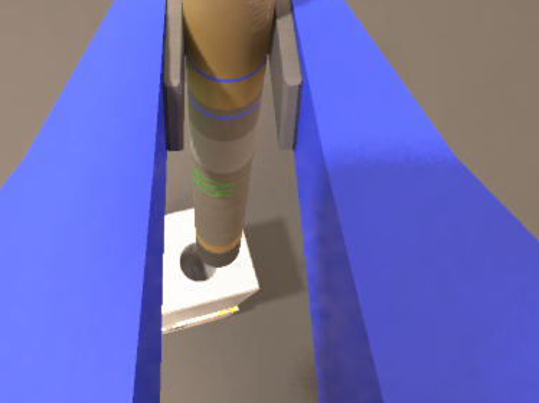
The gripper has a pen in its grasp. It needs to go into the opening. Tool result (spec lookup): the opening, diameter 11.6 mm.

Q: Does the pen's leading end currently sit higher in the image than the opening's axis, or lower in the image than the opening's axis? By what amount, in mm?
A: 6.0 mm lower

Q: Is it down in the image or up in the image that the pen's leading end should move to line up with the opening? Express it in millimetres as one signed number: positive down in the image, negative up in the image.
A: -6.0

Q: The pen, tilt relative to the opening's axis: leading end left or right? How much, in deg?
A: 8 degrees right

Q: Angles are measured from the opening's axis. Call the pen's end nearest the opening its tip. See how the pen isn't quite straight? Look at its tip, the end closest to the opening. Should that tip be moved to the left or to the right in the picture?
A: Left

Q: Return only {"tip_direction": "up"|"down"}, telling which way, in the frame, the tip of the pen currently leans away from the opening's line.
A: {"tip_direction": "down"}

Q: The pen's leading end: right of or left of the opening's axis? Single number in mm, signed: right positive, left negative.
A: -2.7

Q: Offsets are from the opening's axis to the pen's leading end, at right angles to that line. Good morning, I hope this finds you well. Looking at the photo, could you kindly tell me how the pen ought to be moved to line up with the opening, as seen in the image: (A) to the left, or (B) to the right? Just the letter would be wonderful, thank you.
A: B

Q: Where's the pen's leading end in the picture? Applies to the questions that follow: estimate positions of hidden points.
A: x=218, y=246

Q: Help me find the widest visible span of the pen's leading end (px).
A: 36

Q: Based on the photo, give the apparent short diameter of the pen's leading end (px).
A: 35

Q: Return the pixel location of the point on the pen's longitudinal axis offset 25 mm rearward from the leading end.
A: x=219, y=215

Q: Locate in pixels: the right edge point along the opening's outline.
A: x=218, y=261

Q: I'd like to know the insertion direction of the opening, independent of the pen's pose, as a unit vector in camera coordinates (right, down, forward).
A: [-0.13, 0.44, 0.89]

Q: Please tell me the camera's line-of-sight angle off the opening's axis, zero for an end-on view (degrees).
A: 12

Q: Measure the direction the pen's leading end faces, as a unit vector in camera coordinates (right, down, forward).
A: [0.00, 0.50, 0.86]

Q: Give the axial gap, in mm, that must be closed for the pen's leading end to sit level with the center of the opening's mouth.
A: Hard to tell when looking along the axis: roughly 46 to 71 mm. A look from the side would settle it.

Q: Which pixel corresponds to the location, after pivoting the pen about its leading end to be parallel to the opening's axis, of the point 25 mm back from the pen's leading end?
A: x=236, y=222

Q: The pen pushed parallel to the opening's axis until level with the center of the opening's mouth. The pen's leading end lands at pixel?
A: x=190, y=281
